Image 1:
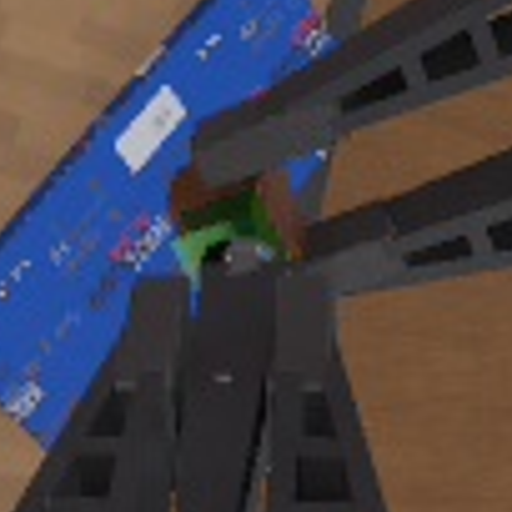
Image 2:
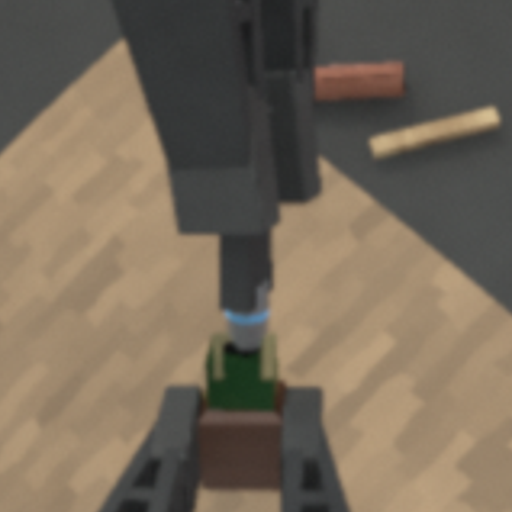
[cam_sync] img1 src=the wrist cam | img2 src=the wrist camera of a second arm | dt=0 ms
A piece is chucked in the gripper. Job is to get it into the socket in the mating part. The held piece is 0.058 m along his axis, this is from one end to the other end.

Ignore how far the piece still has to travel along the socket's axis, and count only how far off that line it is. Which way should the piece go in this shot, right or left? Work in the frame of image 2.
It should go left.

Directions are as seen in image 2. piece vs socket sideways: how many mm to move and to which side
0.9 mm, left

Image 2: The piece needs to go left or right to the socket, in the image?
Left

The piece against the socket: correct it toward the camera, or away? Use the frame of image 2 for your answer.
away
